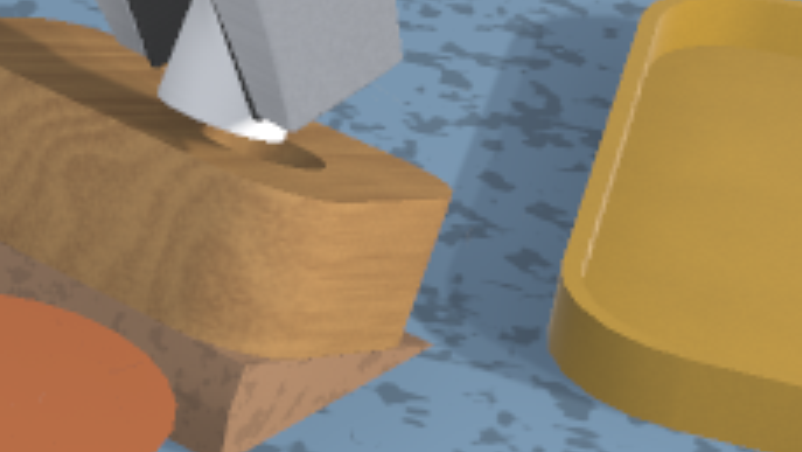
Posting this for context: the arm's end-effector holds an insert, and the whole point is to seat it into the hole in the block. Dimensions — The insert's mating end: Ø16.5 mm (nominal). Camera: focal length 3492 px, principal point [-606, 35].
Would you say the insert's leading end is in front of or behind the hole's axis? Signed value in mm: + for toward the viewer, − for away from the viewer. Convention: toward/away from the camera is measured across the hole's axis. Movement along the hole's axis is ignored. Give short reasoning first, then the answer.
Leading end at [220, 115], hole at [260, 144]
Gap along the axis ≈ 3.0 mm
Pushed straight in, it lands at [212, 137]
Its miss has a component of 8.1 px toward the viewer
Scale that way ≈ 1.61 px/mm
Offset = 8.1 / 1.61 = 5.0 mm
Final answer: 5.0
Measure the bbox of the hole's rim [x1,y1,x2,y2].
[195, 120, 325, 169]
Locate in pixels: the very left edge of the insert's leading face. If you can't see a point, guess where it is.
[157, 92]
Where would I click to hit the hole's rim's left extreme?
[195, 123]
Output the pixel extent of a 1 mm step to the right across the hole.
8.1
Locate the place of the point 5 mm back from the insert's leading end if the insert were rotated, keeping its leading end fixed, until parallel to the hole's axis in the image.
[232, 78]
